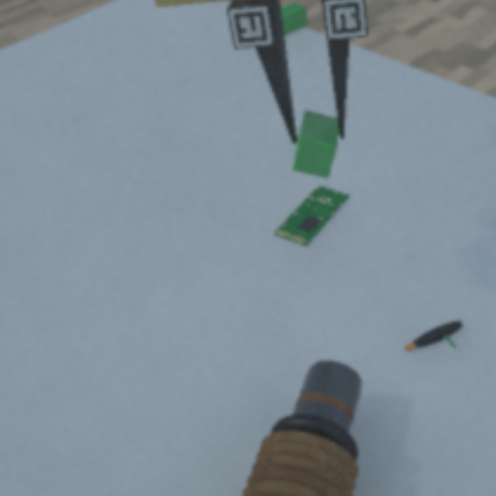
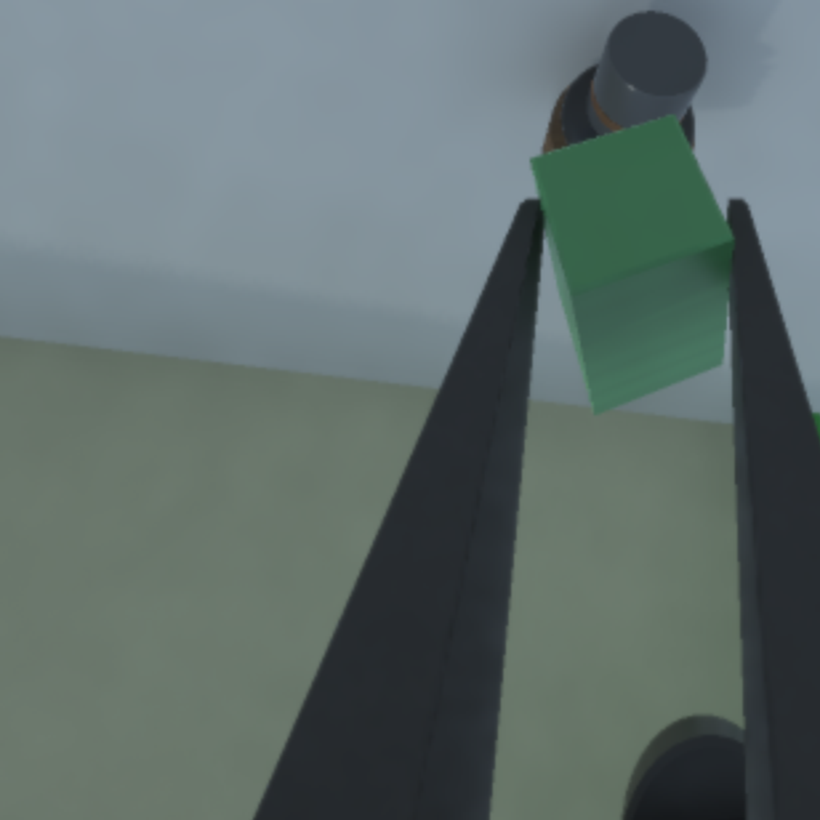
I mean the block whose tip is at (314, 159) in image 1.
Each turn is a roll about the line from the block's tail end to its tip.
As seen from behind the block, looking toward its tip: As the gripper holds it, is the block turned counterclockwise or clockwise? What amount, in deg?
Counterclockwise, 21°
